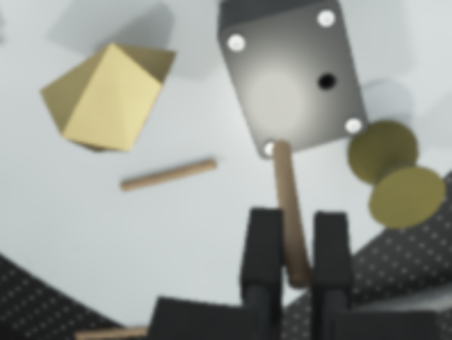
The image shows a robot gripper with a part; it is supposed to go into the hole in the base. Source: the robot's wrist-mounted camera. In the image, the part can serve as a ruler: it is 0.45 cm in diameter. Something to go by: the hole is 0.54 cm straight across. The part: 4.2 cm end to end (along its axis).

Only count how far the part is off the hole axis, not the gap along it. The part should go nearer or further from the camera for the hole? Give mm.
Further, 11.1 mm.
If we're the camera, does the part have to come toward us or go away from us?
away from us
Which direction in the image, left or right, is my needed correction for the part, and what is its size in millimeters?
Right, 17.3 mm
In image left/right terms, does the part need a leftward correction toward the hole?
No
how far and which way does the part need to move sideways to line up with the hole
17.3 mm right
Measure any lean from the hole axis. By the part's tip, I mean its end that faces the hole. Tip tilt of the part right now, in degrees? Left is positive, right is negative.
-3°
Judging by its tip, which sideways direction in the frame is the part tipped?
Right
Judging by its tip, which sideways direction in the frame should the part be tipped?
Left
